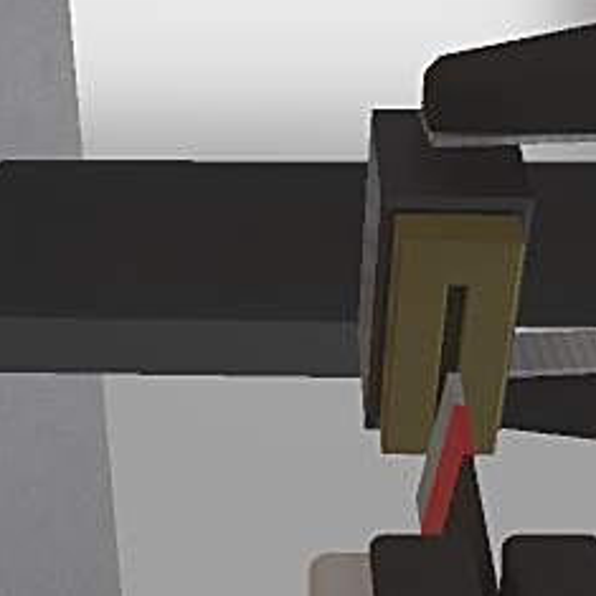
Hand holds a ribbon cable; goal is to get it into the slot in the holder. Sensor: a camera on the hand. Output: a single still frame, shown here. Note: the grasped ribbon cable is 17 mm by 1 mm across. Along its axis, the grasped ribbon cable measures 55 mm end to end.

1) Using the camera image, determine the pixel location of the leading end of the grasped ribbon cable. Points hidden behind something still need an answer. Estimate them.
(436, 437)
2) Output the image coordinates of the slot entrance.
(449, 357)
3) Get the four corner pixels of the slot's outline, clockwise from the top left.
(448, 287), (466, 287), (451, 421), (433, 421)
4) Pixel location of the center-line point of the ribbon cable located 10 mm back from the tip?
(450, 520)
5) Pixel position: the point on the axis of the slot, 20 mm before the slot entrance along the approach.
(471, 501)
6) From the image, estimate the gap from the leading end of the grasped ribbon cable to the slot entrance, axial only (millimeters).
12 mm
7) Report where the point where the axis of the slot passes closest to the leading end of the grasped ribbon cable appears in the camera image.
(462, 439)
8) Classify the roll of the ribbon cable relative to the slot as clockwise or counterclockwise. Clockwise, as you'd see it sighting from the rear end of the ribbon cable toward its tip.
Clockwise
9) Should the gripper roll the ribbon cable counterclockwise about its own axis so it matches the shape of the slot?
Yes
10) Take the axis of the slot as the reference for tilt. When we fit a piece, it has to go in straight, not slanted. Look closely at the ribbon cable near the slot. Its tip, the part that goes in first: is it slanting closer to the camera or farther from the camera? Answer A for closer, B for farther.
A
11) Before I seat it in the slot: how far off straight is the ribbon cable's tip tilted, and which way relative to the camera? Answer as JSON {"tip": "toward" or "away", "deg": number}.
{"tip": "toward", "deg": 3}
